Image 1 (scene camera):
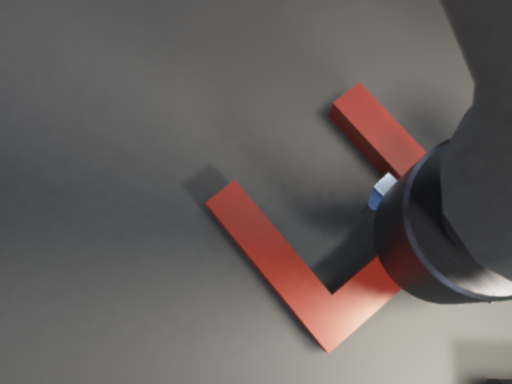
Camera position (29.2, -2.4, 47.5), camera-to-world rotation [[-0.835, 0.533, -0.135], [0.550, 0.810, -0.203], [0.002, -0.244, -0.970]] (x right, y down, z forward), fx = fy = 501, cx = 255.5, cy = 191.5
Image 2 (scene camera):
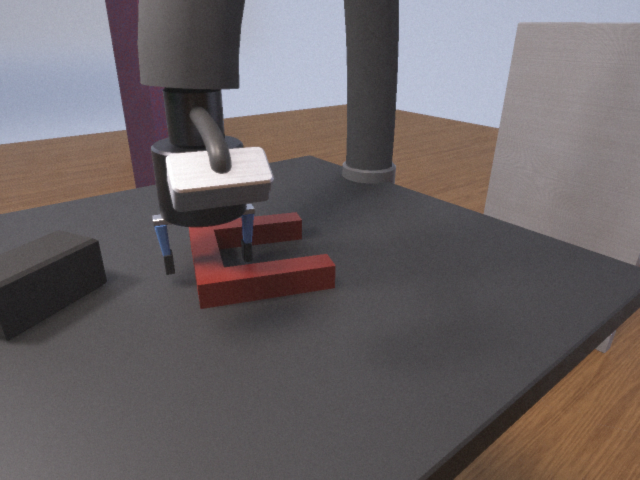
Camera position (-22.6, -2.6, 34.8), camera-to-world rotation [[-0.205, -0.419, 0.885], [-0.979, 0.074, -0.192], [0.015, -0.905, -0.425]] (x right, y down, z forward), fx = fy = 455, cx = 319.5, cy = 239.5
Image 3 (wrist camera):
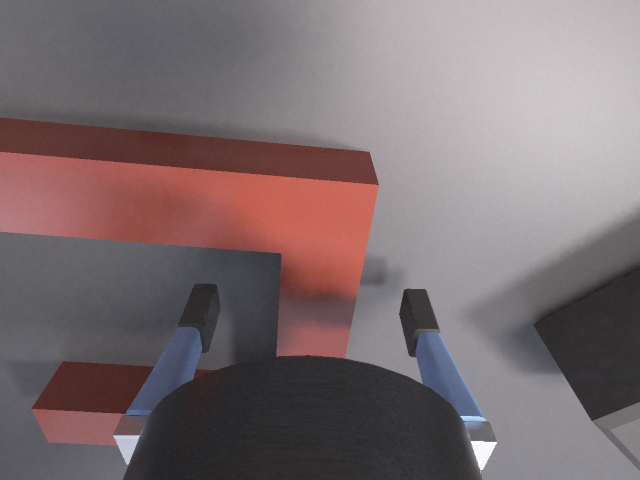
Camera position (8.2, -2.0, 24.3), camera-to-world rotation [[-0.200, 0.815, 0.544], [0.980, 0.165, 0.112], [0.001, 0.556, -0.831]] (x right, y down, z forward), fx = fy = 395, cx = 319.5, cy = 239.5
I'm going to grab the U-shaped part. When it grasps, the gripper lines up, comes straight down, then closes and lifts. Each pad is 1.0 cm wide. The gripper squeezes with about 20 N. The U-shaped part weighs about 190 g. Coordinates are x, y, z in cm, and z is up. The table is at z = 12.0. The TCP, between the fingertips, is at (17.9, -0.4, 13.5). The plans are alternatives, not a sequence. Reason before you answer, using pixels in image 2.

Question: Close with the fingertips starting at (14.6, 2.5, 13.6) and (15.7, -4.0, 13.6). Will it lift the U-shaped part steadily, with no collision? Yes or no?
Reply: Open fingertips: (176, 283) and (249, 271)
Their height above the table: 1.6 cm
Way in: a finger hits the U-shaped part at (257, 263).
Answer: No

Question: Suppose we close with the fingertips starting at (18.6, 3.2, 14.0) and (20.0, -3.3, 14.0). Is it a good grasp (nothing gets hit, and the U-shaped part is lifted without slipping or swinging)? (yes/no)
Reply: Open fingertips: (171, 260) and (238, 249)
Their height above the table: 2.0 cm
Way in: clear.
The fingers overlap it by 0.5 cm from their tips.
Width at the pads: 2.6 cm
Once gripped, the pads press on it about 5° from head-on.
Weight: about 190 g
Center of mass: (243, 254), 3.8 cm horizontally from the middle of where it's gripped
The pads can hold that.
Answer: yes

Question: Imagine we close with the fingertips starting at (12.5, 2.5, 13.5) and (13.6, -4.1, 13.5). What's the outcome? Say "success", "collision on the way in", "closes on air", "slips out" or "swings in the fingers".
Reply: Open fingertips: (175, 296) and (250, 283)
Their height above the table: 1.5 cm
Way in: a finger hits the U-shaped part at (257, 270).
Answer: collision on the way in

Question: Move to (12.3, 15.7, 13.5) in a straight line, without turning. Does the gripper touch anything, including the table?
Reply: Path of the gripper's tip: (209, 265) to (3, 314)
Height above the table: 1.5 cm to 1.5 cm
After 2.2 cm, a finger hits the U-shaped part at (220, 253).
Answer: Yes

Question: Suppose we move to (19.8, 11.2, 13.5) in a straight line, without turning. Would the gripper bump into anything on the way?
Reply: Path of the gripper's tip: (209, 265) to (86, 265)
Height above the table: 1.5 cm to 1.5 cm
After 2.4 cm, a finger hits the U-shaped part at (218, 249).
Answer: Yes.

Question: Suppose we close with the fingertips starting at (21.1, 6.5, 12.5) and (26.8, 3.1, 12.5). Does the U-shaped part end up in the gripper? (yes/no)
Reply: Open fingertips: (142, 264) and (180, 238)
Their height above the table: 0.5 cm
Way in: clear.
Between the pads: nothing. They close 0.8 cm to the side of it.
Answer: no
